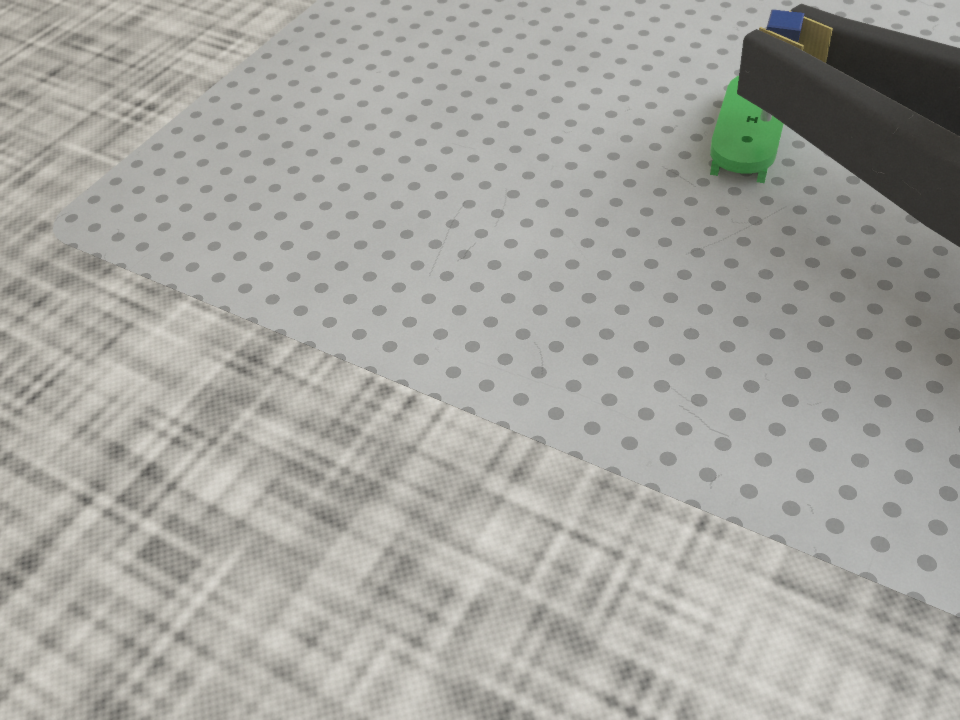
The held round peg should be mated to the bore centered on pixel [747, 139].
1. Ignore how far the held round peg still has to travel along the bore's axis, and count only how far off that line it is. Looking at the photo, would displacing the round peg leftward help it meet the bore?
Yes
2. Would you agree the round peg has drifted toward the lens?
No
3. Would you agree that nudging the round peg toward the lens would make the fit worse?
No
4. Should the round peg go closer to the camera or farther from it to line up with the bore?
Closer
